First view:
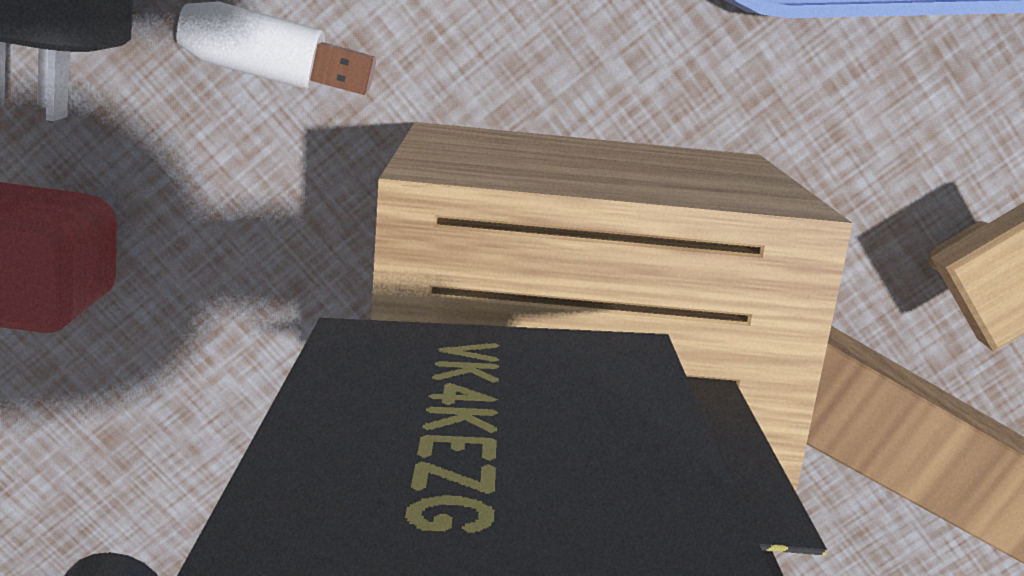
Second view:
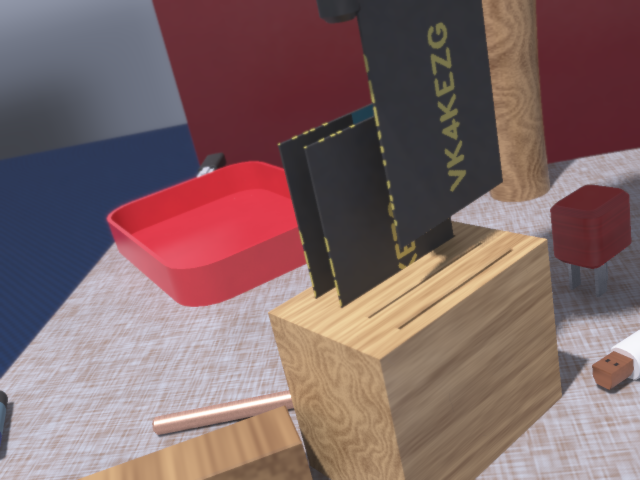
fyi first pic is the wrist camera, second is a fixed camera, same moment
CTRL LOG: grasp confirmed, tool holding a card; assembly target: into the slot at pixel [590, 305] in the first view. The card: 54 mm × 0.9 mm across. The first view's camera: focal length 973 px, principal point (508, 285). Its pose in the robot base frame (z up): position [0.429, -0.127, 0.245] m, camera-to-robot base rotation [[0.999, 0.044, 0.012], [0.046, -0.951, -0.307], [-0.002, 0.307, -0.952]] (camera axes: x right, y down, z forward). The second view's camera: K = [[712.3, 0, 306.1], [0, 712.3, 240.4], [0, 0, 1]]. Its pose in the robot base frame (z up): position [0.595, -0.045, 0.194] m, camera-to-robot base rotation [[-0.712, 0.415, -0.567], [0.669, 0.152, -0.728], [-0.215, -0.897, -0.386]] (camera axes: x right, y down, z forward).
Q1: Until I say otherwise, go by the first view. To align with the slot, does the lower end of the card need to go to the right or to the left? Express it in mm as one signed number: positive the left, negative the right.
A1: -15.9
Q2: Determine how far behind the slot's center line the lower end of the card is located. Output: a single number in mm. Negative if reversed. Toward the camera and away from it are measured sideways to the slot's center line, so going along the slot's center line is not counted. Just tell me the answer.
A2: -3.1
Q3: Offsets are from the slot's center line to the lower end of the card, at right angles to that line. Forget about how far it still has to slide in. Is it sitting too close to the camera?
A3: Yes
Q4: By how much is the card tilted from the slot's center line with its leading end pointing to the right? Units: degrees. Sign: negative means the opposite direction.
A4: 0
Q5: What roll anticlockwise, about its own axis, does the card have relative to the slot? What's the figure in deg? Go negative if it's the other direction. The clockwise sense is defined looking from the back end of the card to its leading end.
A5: +3
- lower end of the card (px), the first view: (494, 328)
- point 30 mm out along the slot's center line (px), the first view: (607, 375)
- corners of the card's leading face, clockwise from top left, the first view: (328, 317), (659, 332), (658, 338), (328, 323)
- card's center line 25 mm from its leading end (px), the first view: (491, 394)
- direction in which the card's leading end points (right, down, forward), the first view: [0.00, -0.31, 0.95]
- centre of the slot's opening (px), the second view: (428, 276)
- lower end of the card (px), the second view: (454, 213)
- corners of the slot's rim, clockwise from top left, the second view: (369, 314), (478, 242), (481, 243), (372, 315)
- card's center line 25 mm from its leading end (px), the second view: (443, 138)
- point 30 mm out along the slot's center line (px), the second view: (413, 188)
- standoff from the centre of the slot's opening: 15.0 mm
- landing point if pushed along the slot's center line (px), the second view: (460, 255)
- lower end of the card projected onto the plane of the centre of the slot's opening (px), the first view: (495, 297)
